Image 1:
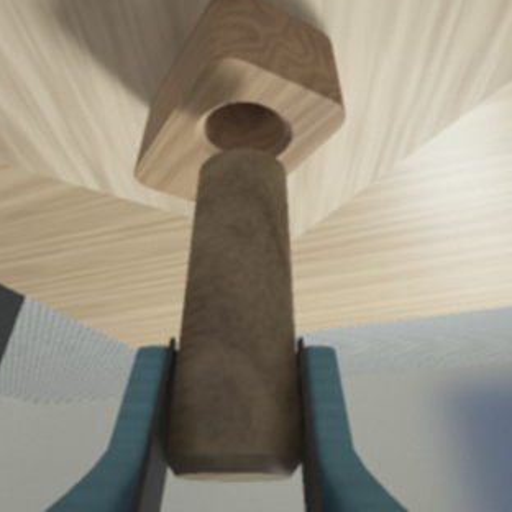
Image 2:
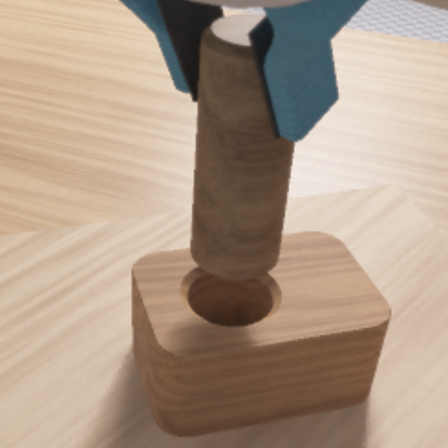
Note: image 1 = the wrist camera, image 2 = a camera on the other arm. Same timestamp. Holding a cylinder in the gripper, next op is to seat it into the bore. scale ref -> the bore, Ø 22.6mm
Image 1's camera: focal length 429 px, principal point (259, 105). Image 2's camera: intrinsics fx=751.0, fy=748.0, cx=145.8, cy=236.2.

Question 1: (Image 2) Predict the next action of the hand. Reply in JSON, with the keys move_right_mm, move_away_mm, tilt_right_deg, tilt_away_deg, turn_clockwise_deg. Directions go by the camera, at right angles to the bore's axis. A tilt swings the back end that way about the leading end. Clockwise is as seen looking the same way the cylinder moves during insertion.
{"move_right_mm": 0.0, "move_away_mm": 0.0, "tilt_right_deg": 0, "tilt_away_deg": 0, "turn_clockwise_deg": 0}
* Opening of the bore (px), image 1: (244, 135)
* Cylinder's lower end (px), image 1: (243, 170)
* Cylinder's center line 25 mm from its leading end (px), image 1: (240, 265)
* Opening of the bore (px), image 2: (230, 291)
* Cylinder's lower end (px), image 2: (233, 257)
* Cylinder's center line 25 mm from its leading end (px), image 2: (242, 173)
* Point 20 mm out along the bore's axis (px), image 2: (236, 230)
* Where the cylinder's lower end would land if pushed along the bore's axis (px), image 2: (230, 291)
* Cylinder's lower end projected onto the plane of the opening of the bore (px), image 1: (244, 135)
